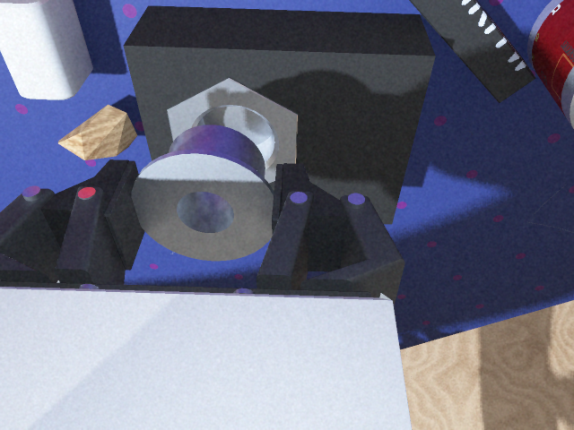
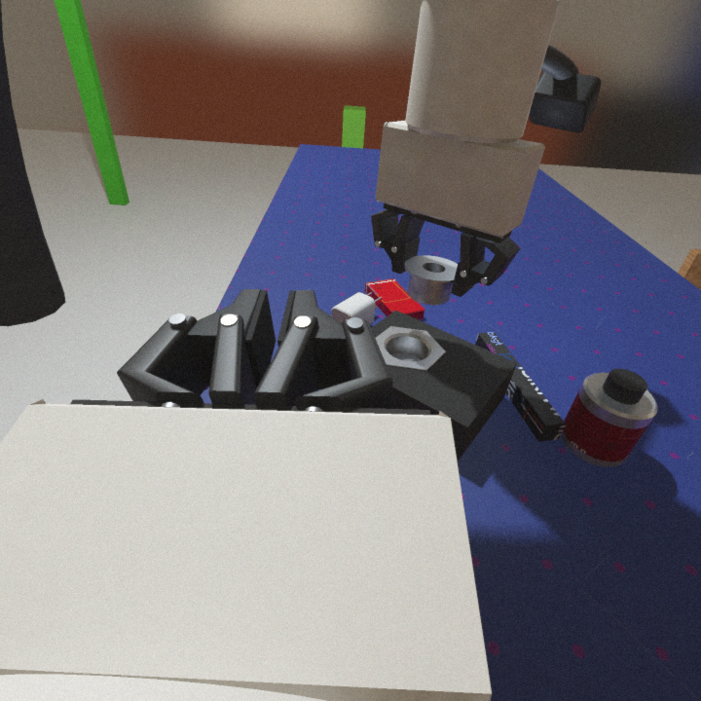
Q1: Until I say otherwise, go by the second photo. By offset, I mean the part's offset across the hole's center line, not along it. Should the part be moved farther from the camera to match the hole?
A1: No
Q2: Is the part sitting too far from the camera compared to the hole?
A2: Yes
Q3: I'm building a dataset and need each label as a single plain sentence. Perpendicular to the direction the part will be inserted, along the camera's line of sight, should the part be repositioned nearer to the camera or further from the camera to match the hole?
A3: It should be repositioned nearer to the camera.
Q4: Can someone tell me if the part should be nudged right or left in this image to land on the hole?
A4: It should be nudged left.
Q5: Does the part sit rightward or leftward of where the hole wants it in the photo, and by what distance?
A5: Rightward, 8.9 mm
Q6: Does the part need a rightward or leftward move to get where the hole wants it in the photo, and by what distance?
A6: Leftward, 8.9 mm
